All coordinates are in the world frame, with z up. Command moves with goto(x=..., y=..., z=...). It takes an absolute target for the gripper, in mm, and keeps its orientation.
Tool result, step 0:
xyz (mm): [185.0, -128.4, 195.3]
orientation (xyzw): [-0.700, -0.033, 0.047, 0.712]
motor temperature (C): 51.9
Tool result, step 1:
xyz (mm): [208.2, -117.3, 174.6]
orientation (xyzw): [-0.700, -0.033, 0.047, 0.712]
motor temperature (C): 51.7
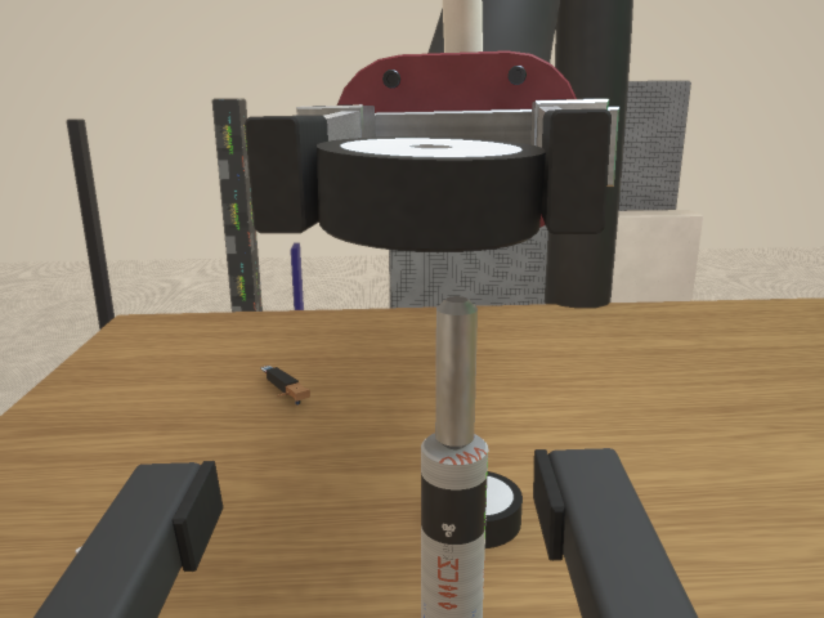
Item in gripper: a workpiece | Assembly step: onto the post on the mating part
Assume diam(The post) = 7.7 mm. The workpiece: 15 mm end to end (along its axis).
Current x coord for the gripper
208.2 mm

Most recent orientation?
[-0.700, -0.033, 0.047, 0.712]

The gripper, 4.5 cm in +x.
goto(x=253.2, y=-117.3, z=174.6)
